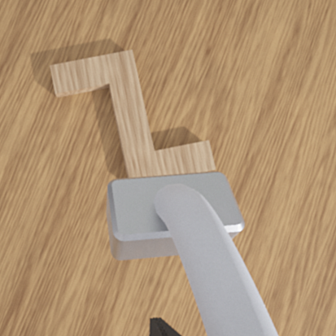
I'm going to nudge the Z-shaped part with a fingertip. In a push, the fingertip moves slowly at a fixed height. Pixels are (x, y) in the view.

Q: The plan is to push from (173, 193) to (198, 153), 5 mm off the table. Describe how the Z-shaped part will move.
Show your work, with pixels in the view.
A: In the view, it goes mostly up.
The center of mass is at (130, 118).
The push's line passes right of the center of mass.
Pushing up, right of the center of mass, turns it counterclockwise.
Answer: It slides, and turns counterclockwise by about 15° (seen from above).
